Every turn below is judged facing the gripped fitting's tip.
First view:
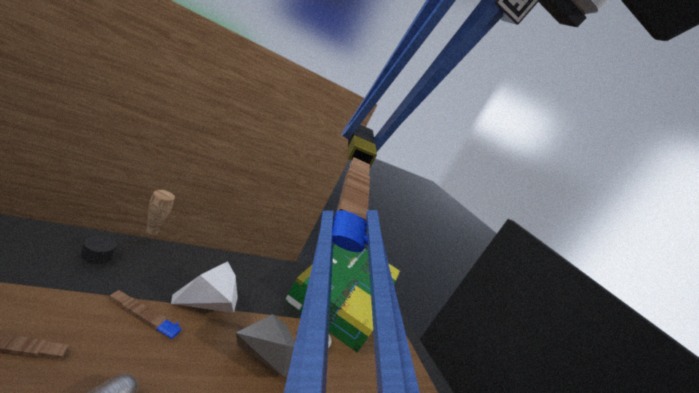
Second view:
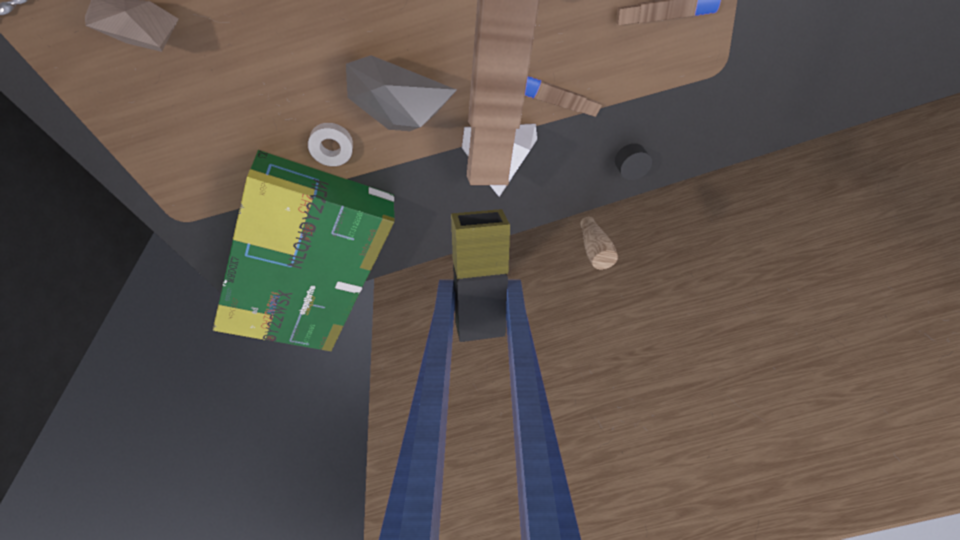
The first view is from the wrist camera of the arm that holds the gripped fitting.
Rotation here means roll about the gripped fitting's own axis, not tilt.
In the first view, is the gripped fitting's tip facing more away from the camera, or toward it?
away
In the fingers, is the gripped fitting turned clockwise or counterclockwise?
counterclockwise
